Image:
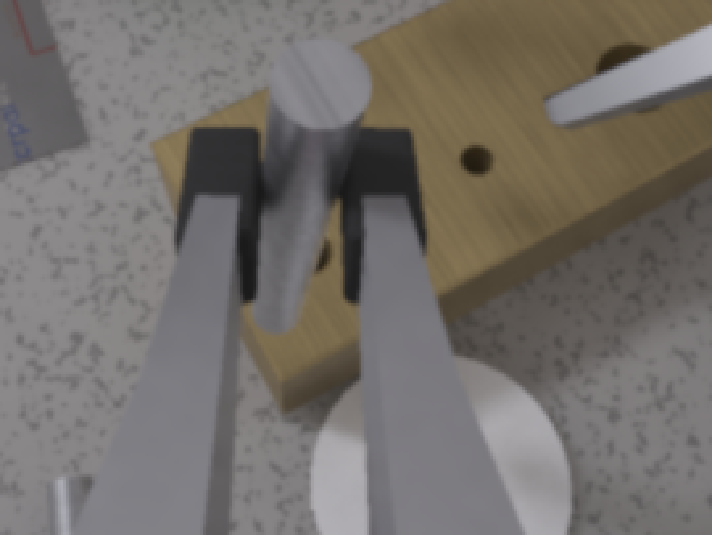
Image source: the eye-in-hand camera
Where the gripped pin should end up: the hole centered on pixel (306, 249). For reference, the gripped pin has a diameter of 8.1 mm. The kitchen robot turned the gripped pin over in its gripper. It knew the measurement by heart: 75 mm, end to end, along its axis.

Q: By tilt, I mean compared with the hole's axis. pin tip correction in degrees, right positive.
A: 4
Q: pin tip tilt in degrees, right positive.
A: -4
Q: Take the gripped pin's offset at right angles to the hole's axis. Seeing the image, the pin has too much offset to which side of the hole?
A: The left
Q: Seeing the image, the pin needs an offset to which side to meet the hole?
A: The right
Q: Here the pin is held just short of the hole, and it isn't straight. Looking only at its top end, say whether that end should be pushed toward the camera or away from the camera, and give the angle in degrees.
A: Away from the camera, 2°
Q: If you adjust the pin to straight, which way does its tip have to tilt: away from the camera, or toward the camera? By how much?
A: Toward the camera, 2 degrees
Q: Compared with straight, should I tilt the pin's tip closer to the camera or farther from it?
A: Closer to the camera.
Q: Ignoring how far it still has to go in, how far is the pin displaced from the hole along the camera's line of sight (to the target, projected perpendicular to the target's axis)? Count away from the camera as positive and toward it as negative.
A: -19.7 mm
